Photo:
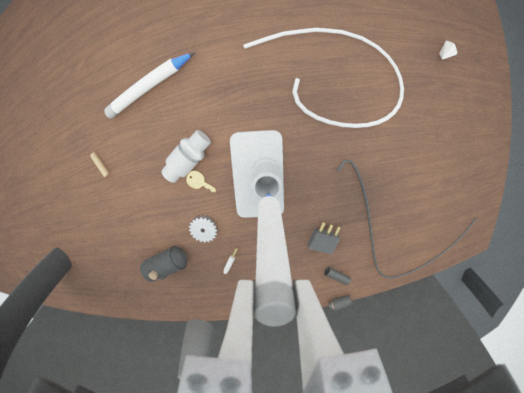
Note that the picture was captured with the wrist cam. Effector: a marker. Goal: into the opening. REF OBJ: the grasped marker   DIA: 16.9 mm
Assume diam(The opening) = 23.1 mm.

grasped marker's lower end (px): x=268, y=193
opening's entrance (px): x=266, y=187
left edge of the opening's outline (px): x=254, y=188
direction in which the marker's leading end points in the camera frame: [0.00, -0.38, 0.92]
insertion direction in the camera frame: [0.00, -0.39, 0.92]
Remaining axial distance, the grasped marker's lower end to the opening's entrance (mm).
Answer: Can't tell exactly from this far: probably 0 to 20 mm. A closer look would help.
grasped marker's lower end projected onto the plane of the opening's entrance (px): x=268, y=189
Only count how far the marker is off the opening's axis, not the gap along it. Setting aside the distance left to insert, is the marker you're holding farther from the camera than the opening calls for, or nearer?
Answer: Farther
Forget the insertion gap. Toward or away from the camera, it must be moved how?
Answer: Toward the camera
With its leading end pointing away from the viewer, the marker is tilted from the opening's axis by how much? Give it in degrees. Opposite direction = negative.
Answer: 0
